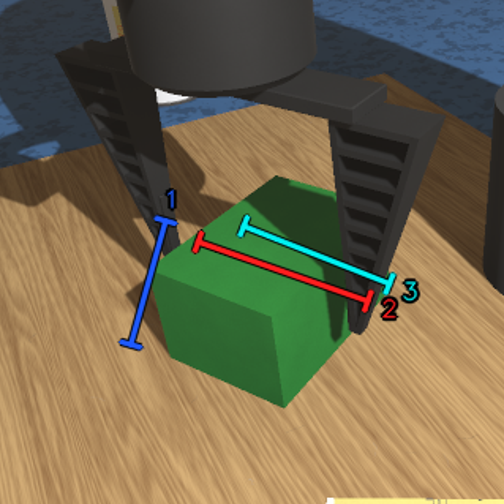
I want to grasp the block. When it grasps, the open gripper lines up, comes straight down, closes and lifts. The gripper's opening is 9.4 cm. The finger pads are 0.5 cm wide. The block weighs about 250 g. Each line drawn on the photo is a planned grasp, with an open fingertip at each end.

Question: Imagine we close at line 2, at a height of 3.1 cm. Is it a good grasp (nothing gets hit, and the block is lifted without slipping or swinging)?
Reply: Yes
